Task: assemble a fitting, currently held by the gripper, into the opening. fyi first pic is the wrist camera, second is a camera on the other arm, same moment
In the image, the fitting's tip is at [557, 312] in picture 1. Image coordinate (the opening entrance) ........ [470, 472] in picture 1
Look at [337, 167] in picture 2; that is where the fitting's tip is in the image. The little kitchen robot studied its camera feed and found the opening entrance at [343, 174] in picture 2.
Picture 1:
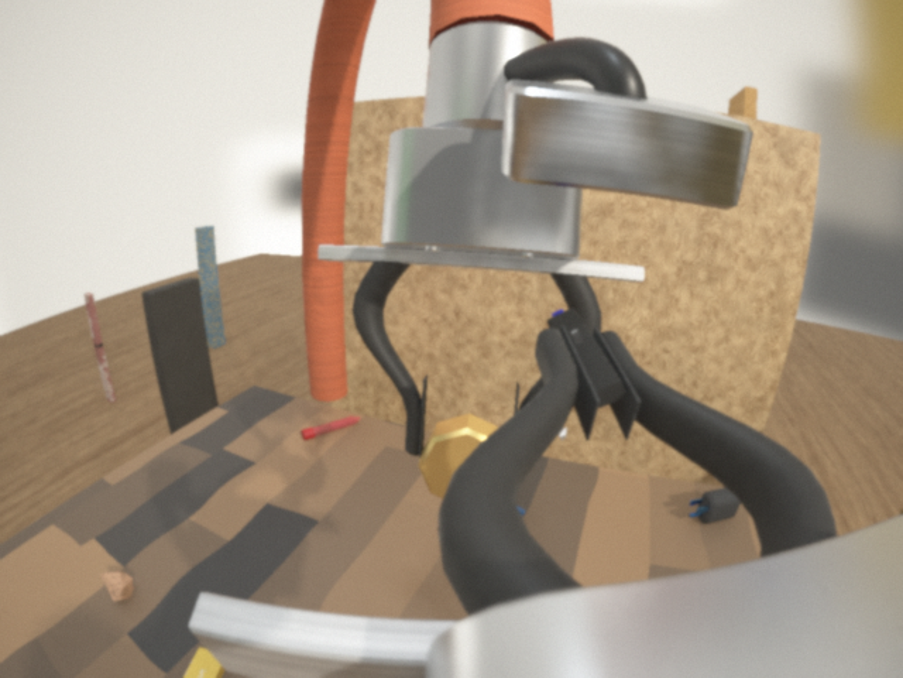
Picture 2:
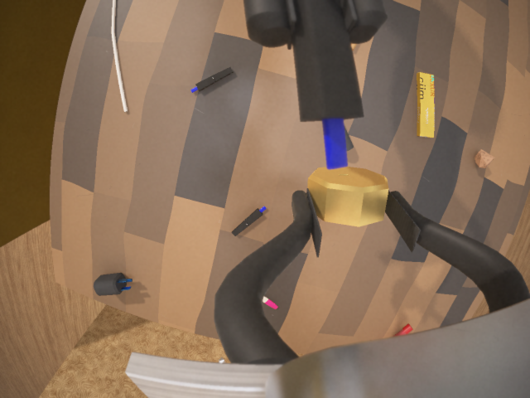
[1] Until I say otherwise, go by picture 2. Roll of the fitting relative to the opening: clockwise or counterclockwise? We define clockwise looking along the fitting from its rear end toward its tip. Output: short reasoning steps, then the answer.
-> Across its tip, its midline runs from [328, 169] to [346, 166]
Matched to the opening, that would run from [325, 168] to [349, 166]
So it's rolled about 29° counterclockwise
So: Counterclockwise

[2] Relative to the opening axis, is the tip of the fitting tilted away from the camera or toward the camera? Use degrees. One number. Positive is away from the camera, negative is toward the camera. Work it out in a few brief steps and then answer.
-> If it were straight, the fitting would be seen about 76° from end-on
It's seen about 83° from end-on
Its rear end leans 83 - 76 = 7° away from the camera, so its tip points toward the camera
So: -7

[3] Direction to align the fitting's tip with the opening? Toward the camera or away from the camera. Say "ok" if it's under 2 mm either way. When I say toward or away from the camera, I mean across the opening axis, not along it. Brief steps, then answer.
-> Picture 2: tip at [337, 167], opening at [343, 174]
Picture 1: tip at [557, 312], opening at [470, 472]
Let g be the gap along the axis, d the offset away from picture 2's camera, and s the offset to the right in picture 2
s ≈ -1.6 mm
In picture 2 it looks 1.0 mm out along the axis: 0.97 g + 0.26 d = 1.0
In picture 1 it looks -50.6 mm out along the axis: 0.51 g + 0.83 d - 0.23 s = -50.6
Solving: g = 20.9 mm, d = -74.3 mm
So: Away

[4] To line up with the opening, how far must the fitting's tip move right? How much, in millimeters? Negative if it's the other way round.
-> 1.6

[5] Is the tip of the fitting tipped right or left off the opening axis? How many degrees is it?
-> Right, 9°

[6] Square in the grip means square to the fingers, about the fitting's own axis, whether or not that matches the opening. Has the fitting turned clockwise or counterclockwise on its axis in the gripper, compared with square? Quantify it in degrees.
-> Counterclockwise, 29°

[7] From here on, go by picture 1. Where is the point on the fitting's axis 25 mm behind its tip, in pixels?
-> [579, 346]

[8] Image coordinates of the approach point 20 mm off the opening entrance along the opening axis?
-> [467, 499]

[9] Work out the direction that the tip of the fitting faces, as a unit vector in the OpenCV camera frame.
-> [-0.02, -0.40, 0.92]

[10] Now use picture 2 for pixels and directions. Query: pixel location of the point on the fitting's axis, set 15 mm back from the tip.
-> [326, 73]

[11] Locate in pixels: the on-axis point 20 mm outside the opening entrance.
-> [347, 129]

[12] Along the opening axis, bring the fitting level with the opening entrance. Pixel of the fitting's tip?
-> [325, 277]

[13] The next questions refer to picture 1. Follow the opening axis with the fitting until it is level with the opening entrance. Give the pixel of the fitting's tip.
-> [549, 301]

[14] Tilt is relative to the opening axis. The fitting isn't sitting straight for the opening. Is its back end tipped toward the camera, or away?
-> Away
